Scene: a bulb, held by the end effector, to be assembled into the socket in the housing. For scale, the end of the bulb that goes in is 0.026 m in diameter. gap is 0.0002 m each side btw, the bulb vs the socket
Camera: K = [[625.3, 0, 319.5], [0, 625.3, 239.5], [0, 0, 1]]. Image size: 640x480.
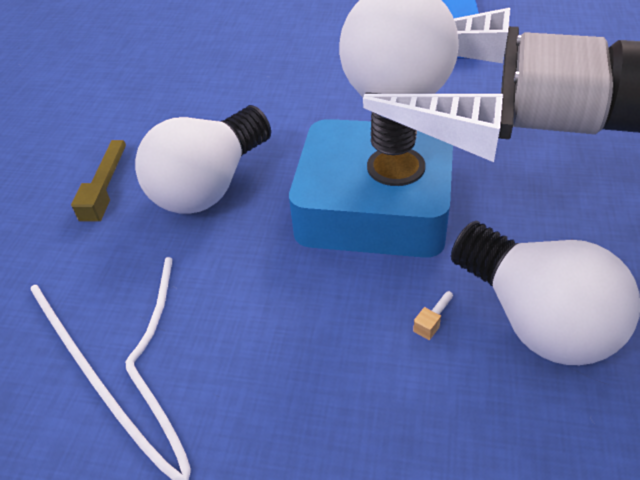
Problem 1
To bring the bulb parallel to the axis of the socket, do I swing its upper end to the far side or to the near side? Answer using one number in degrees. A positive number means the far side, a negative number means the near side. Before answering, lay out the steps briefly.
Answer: If it were straight, the bulb would be seen about 53° from end-on
It's seen about 50° from end-on
Its upper end leans 53 - 50 = 3° to the near side, so its bottom points to the far side
Answer: +3
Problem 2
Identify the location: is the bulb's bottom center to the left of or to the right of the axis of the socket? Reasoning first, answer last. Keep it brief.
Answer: Bottom at (393, 141), socket at (396, 164)
Gap along the axis ≈ 15.1 mm
Pushed straight in, it lands at (392, 162)
Its miss has a component of 3.7 px left
Scale that way ≈ 1.73 px/mm
Offset = 3.7 / 1.73 = 2.1 mm
Answer: left
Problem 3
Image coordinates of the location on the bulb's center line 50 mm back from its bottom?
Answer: (397, 64)
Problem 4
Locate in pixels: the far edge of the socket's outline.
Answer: (396, 150)
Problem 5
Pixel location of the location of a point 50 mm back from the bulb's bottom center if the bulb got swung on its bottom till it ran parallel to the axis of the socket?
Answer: (395, 61)
